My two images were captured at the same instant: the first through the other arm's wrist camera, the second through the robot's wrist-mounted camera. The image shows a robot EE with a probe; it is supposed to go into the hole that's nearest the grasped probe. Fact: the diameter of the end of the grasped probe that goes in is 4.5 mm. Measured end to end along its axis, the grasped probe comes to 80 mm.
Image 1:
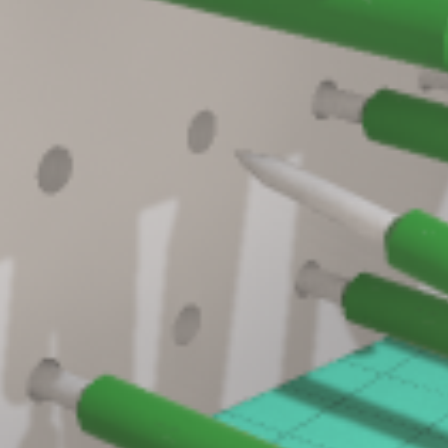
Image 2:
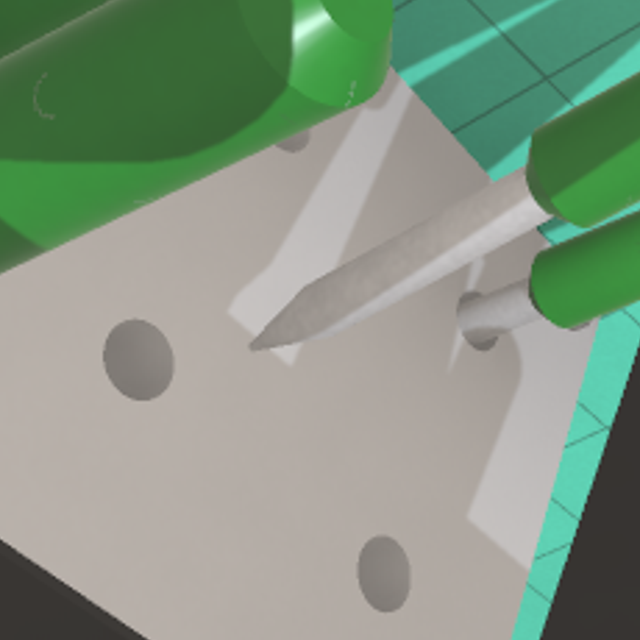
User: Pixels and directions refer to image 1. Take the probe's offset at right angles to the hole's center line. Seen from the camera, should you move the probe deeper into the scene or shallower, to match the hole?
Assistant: Deeper
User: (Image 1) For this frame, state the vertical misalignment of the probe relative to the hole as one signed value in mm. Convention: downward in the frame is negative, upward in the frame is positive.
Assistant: -1.4 mm
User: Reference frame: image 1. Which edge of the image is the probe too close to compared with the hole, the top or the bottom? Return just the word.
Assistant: bottom
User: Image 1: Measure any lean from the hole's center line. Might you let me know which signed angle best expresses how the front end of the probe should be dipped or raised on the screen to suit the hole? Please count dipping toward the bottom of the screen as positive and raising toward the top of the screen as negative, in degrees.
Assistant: +8°
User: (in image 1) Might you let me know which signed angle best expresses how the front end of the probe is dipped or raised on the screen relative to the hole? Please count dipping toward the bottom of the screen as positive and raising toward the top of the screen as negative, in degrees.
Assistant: -8°
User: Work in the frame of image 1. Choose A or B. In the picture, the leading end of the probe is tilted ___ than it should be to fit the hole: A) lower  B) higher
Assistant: B
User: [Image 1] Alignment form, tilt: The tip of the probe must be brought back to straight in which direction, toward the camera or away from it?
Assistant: The tip must be brought back 4° away from the camera.
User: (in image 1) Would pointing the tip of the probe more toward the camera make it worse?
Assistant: Yes
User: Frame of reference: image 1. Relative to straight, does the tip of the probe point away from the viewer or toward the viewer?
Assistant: toward
